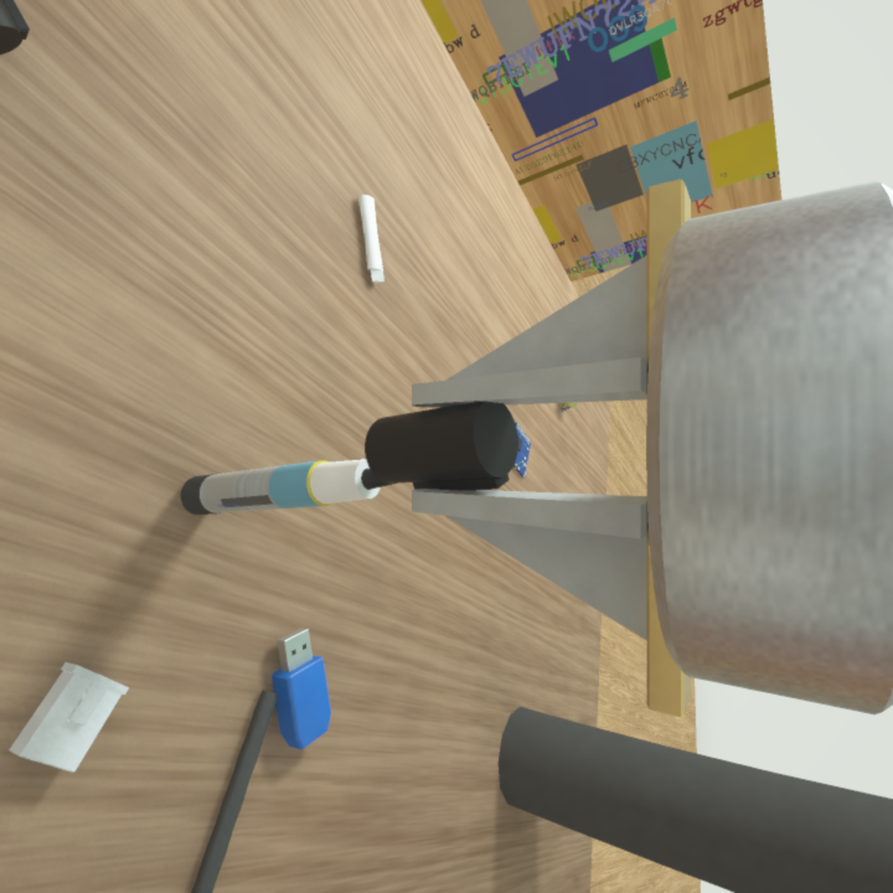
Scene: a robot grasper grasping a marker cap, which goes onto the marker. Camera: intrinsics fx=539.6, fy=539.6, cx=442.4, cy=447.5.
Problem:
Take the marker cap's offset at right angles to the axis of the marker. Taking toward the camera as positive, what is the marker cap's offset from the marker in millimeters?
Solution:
5 mm

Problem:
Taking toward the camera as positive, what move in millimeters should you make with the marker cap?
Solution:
-5 mm

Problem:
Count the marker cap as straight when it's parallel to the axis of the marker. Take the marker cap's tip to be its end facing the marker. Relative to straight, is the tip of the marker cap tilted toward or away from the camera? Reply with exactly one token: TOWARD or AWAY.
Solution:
AWAY

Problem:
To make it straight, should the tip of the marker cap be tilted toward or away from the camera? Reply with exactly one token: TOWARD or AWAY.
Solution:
TOWARD

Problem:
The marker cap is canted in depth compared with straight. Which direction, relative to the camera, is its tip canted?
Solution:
Away from the camera

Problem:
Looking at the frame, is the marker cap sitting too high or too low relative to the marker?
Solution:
Too high

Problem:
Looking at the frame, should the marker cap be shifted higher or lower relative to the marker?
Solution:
Lower

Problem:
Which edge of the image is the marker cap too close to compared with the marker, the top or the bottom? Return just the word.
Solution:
top
